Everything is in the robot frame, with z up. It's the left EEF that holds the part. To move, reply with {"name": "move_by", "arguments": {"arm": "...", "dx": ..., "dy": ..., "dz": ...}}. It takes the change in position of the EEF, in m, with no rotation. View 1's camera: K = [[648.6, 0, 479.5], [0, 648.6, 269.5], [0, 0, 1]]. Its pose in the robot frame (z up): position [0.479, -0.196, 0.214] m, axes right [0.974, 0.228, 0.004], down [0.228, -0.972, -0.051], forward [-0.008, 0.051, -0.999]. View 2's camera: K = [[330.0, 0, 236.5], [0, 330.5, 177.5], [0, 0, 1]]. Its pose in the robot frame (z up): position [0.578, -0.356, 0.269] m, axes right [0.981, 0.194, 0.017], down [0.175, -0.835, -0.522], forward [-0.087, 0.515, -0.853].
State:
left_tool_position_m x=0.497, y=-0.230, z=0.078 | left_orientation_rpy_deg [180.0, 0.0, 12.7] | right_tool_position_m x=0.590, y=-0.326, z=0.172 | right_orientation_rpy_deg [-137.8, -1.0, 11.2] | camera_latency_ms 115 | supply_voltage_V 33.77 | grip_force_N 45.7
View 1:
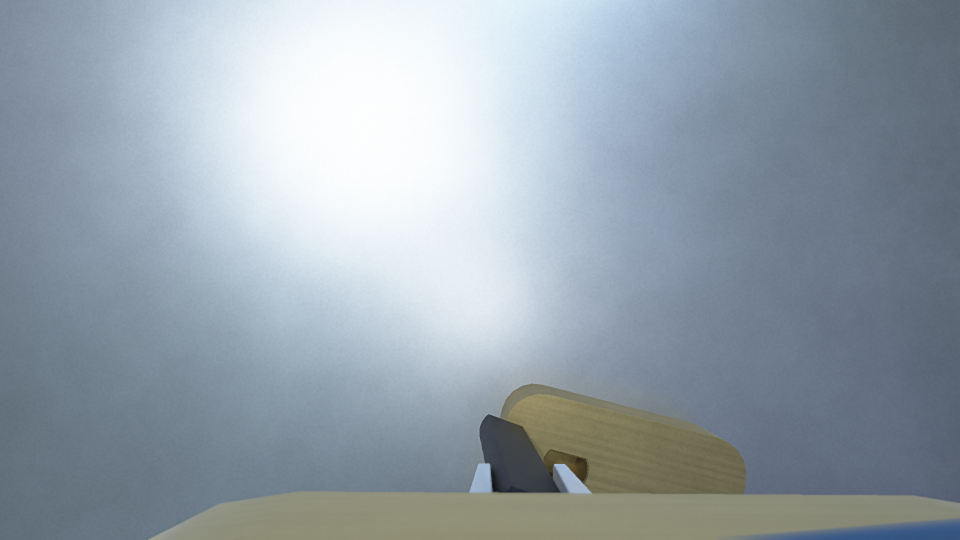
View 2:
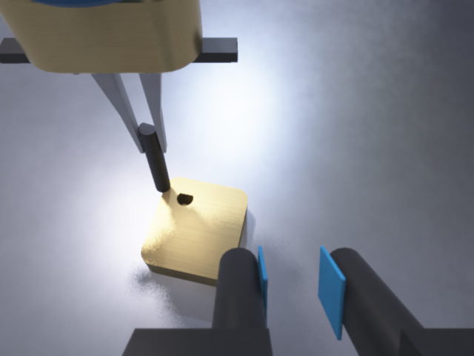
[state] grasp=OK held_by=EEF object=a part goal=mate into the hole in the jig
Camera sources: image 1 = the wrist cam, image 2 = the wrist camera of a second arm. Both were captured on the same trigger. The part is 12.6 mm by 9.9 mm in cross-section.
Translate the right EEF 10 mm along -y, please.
{"name": "move_by", "arguments": {"arm": "right", "dx": 0.000, "dy": -0.010, "dz": 0.000}}

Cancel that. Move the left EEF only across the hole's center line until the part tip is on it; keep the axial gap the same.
{"name": "move_by", "arguments": {"arm": "left", "dx": 0.021, "dy": -0.006, "dz": 0.000}}
